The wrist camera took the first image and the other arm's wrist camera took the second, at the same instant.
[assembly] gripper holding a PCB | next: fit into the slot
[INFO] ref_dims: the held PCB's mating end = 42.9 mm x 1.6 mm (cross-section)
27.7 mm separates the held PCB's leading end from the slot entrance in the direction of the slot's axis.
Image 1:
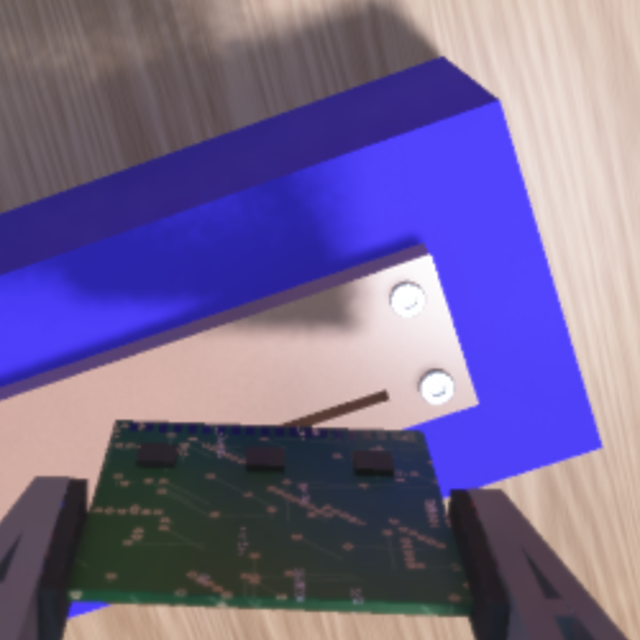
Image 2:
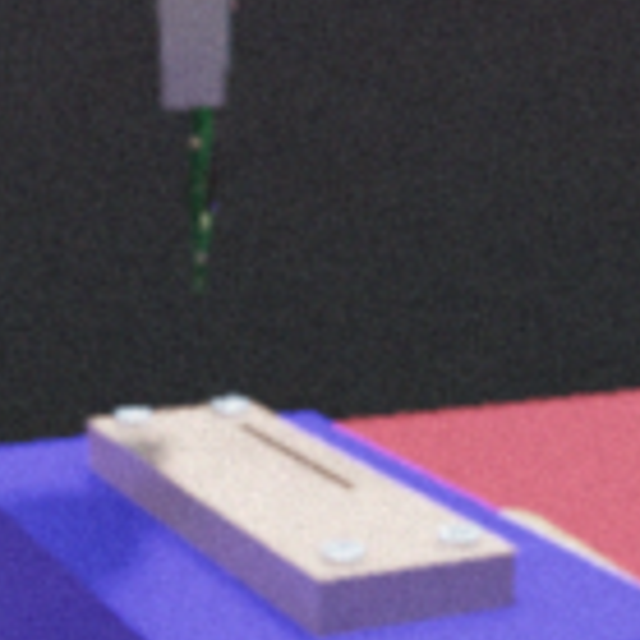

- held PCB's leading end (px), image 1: [268, 430]
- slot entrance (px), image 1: [261, 436]
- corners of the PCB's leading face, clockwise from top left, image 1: [117, 419], [421, 430], [420, 440], [117, 429]
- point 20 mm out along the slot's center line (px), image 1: [264, 490]
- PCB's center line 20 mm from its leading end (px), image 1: [268, 492]
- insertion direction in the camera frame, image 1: [0.00, -0.30, 0.95]
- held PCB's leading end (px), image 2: [202, 264]
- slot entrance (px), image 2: [294, 455]
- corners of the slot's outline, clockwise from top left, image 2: [234, 425], [246, 423], [360, 488], [347, 490]
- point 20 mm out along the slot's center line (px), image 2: [293, 316]
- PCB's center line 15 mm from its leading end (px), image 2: [202, 160]
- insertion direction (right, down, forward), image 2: [0.01, 1.00, -0.01]
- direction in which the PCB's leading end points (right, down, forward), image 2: [0.01, 1.00, 0.01]
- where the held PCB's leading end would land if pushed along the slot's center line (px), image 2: [203, 457]
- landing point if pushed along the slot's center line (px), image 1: [264, 361]
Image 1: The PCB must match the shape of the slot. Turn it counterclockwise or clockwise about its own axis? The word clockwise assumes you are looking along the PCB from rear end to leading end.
counterclockwise
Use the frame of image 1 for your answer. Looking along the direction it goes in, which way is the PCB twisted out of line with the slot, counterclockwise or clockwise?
It's twisted 21° clockwise out of line.
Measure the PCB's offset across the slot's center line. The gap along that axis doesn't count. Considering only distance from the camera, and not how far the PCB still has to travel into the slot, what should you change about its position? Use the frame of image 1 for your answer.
Move it farther from the camera
